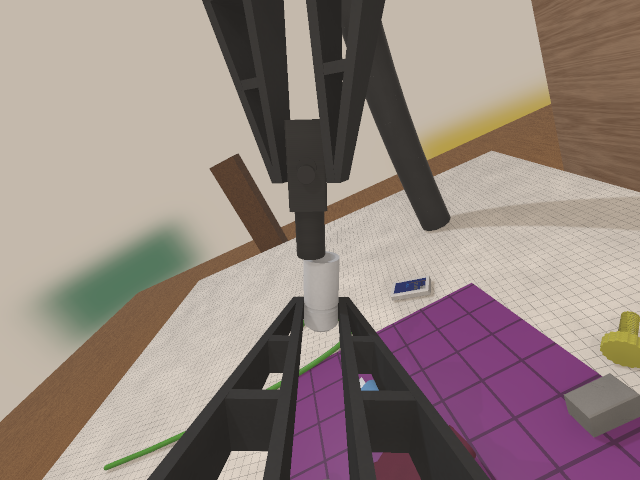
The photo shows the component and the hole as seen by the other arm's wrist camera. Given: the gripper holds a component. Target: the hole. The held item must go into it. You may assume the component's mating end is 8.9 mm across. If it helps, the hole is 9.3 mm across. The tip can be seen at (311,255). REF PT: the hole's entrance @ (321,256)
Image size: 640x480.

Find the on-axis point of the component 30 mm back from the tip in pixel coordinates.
(307,155)
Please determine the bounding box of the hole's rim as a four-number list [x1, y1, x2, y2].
[307, 252, 335, 261]
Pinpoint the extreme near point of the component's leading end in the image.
(310,260)
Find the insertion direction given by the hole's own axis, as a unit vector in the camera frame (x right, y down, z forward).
[-0.01, 0.96, 0.29]
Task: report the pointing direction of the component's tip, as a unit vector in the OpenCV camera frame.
[0.03, 0.95, 0.30]
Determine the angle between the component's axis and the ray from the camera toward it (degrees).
70°
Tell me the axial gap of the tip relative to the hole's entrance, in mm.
2.7 mm
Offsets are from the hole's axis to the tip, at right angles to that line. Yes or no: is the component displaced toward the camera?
Yes
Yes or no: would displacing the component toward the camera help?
No
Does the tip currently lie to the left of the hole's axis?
Yes
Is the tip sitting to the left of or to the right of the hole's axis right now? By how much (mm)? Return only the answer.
Left, 3.3 mm
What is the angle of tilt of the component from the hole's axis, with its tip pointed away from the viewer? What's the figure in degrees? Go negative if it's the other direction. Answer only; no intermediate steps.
1
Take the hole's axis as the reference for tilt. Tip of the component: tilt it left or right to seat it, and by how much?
Left by 2°
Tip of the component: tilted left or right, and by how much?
Right by 2°
